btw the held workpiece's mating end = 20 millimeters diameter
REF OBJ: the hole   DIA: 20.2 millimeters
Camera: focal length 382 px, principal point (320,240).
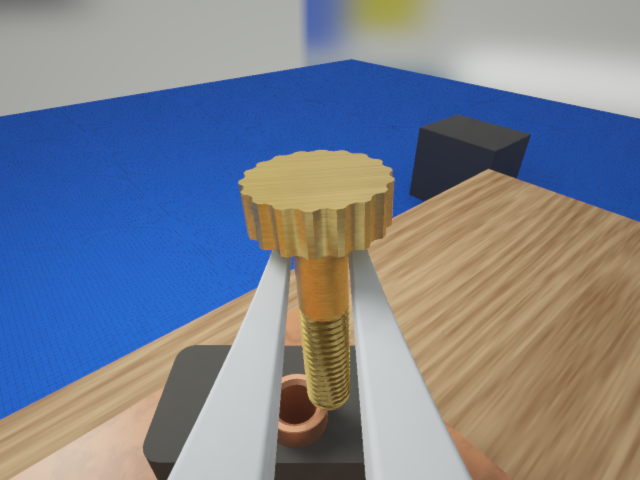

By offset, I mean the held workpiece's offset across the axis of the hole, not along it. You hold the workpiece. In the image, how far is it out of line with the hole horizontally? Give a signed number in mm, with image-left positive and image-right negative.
-15.3 mm
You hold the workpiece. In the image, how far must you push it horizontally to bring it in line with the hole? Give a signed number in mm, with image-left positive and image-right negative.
+15.3 mm
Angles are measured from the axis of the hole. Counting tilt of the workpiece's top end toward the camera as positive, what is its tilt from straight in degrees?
-3°
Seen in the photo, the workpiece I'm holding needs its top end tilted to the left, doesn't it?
No
